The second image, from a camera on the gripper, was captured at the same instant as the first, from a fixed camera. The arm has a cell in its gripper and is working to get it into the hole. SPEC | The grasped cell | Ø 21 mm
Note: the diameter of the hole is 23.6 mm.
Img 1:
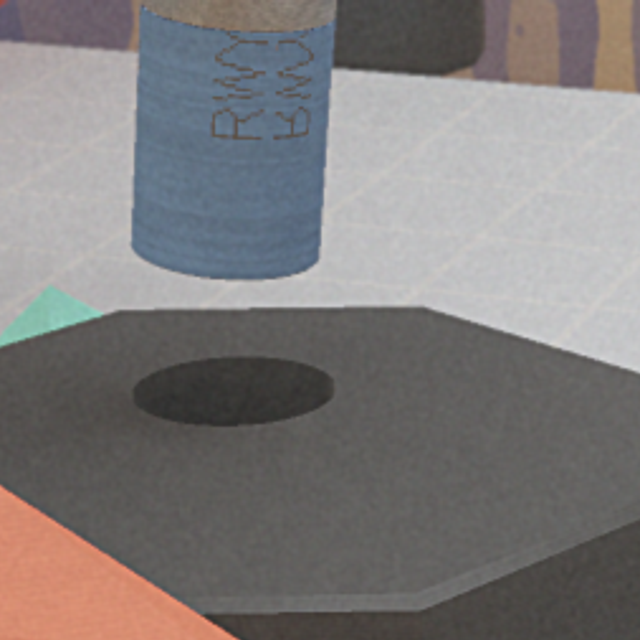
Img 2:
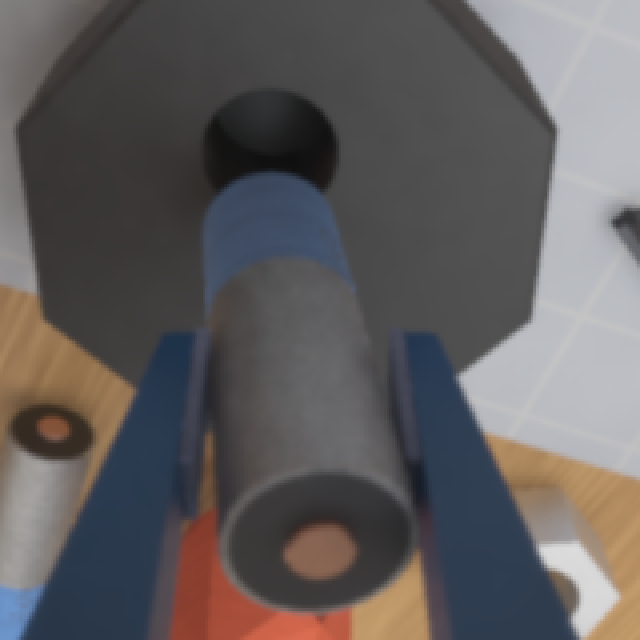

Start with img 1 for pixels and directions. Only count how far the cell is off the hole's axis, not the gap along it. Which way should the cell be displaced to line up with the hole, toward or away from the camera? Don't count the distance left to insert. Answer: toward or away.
away
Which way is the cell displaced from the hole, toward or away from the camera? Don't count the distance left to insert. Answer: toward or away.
toward
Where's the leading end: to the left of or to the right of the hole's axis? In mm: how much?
left, 0.2 mm
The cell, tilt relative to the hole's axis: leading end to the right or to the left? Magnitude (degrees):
left, 6 degrees
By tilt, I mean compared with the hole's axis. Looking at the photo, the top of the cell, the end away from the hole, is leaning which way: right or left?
right
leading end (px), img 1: (225, 252)
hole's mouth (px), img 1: (234, 390)
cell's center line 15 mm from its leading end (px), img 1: (232, 120)
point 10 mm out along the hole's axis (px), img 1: (230, 307)
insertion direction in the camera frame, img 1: [0.00, 0.90, 0.44]
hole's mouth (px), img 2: (270, 154)
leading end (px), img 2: (269, 232)
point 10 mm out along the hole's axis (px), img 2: (268, 179)
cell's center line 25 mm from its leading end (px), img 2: (282, 314)
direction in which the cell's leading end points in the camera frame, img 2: [-0.10, -0.52, 0.85]
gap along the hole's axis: 18.1 mm
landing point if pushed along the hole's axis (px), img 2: (271, 184)
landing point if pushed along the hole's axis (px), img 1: (233, 406)
